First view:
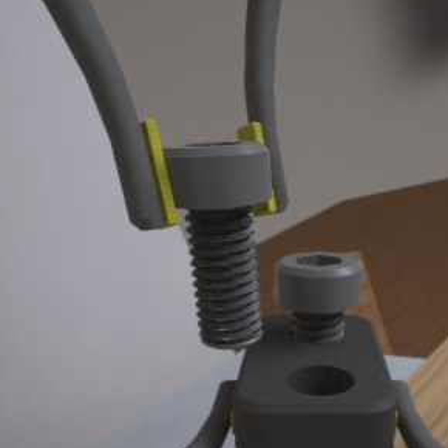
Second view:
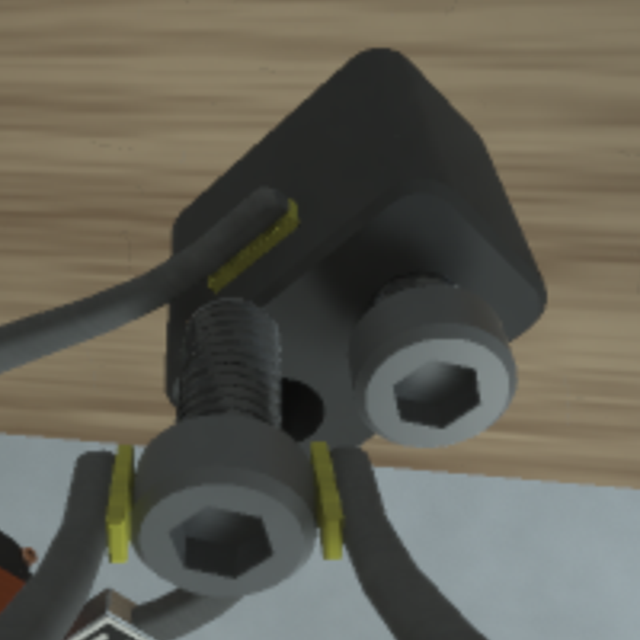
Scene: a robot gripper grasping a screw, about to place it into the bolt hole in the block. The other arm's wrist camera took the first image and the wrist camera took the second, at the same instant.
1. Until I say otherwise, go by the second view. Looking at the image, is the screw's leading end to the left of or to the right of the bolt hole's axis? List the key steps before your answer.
Tip at (231, 336), bolt hole at (278, 413)
Gap along the axis ≈ 7.0 mm
Pushed straight in, it lands at (231, 311)
Its miss has a component of 41.9 px left
Scale that way ≈ 5.74 px/mm
Offset = 41.9 / 5.74 = 7.3 mm
=> Left
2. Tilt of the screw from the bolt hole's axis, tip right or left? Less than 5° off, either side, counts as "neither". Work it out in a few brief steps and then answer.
Tip at (231, 336)
30 mm back along its center line: (225, 462)
If it were straight, that would be at (235, 462)
The difference has a component of 9.9 px left
At about 7.07 px/mm, that's 9.9 / 7.07 = 1.4 mm
Its rear end leans asin(1.4 / 30) = 3° that way, so its tip points right
=> neither
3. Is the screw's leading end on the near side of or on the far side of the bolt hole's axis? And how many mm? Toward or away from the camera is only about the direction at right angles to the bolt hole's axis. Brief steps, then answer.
The second view: tip at (231, 336), bolt hole at (278, 413)
The first view: tip at (231, 337), bolt hole at (320, 379)
Let g be the gap along the axis, d the offset away from the second view's camera, and s the offset to the right in the second view
s ≈ -7.3 mm
In the second view it looks -13.1 mm out along the axis: 0.66 g + 0.76 d + 0.02 s = -13.1
In the first view it looks 10.3 mm out along the axis: 0.9 g - 0.28 d + 0.34 s = 10.3
Solving: g = 7.0 mm, d = -23.1 mm
=> Near side, 23.1 mm
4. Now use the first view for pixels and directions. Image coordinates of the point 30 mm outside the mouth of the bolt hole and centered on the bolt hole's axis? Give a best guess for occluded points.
(321, 255)
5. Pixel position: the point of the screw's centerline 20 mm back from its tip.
(223, 259)
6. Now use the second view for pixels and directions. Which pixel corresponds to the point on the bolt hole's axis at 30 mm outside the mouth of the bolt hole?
(288, 536)
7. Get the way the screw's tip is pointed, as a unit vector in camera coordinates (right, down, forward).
[0.06, -0.63, 0.77]
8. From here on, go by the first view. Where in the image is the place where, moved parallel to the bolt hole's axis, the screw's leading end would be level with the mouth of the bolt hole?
(233, 363)
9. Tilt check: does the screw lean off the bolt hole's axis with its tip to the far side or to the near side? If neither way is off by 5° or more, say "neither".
neither
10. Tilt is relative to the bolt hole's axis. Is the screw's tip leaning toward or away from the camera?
It's leaning away from the camera.
